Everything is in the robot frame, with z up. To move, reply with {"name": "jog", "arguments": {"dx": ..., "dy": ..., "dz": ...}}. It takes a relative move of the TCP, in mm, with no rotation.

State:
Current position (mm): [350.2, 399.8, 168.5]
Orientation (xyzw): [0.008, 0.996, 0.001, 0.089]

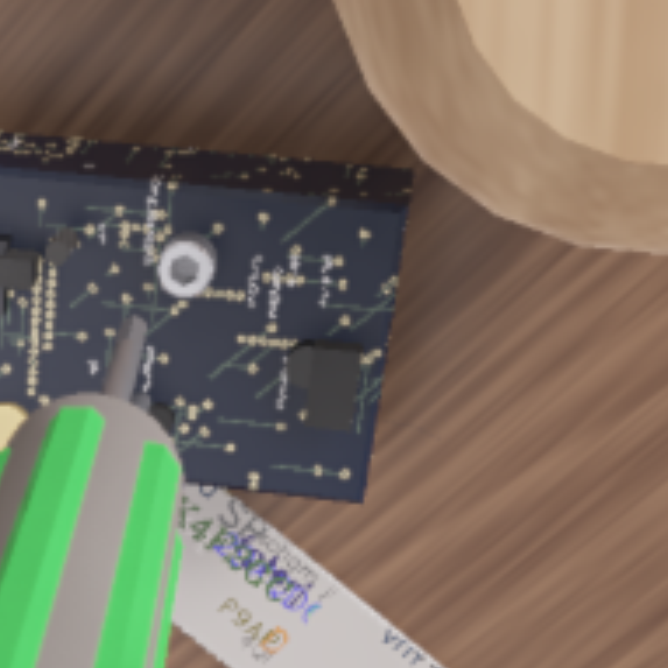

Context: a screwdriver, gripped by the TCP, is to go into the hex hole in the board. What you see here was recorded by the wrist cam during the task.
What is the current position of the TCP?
[350.2, 399.8, 168.5]
